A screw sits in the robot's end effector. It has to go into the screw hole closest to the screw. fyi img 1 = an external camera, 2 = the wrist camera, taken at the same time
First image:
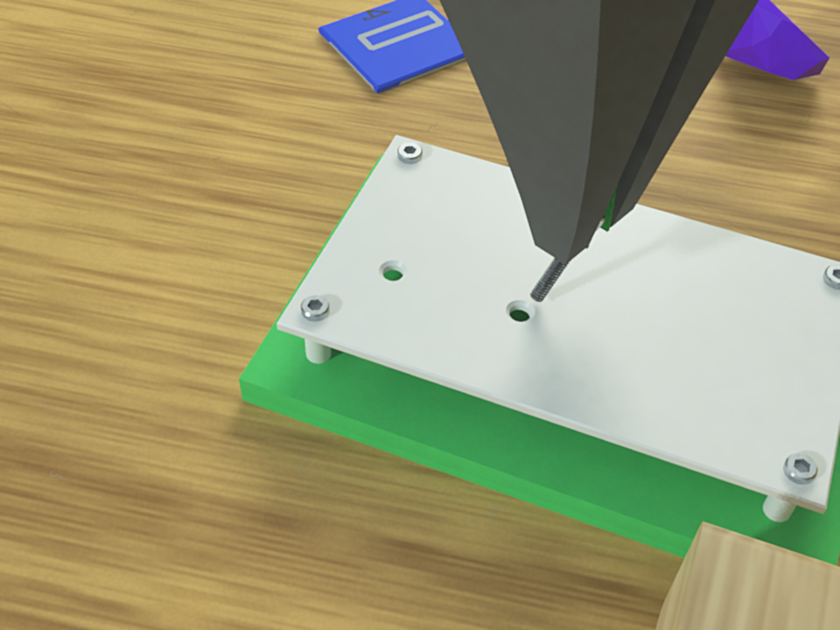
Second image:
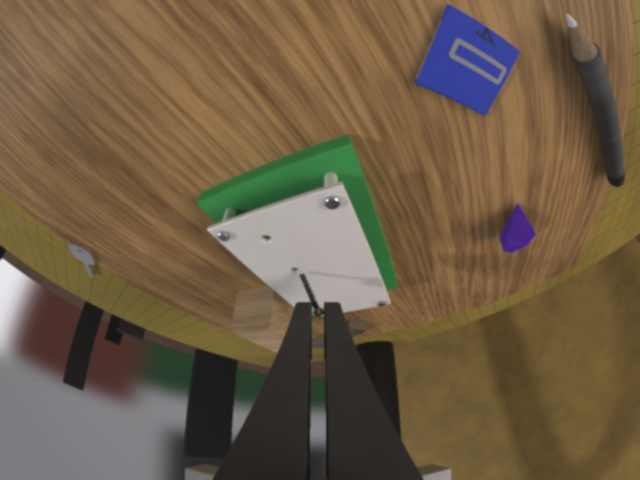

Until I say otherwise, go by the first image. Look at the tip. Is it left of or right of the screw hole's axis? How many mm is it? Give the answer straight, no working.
right, 2.5 mm
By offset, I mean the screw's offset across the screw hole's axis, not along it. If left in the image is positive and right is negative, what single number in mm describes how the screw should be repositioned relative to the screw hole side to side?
+2.5 mm
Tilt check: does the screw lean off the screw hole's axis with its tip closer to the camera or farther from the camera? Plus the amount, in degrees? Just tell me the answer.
closer, 15°
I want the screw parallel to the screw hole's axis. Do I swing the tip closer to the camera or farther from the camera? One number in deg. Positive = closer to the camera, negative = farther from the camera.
-15
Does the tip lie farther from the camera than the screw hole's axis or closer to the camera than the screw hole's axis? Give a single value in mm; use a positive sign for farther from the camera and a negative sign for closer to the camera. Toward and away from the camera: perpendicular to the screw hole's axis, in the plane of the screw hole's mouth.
2.6
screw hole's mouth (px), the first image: [520, 311]
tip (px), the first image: [536, 297]
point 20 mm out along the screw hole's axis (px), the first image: [531, 238]
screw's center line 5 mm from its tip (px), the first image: [548, 278]
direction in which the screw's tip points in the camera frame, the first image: [-0.42, 0.70, 0.58]
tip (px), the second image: [301, 274]
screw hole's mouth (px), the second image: [294, 270]
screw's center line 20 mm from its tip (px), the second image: [318, 311]
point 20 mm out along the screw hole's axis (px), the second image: [292, 308]
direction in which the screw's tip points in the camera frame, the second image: [-0.40, -0.81, 0.43]
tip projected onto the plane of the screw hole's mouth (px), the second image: [302, 271]
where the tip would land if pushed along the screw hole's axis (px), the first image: [535, 303]
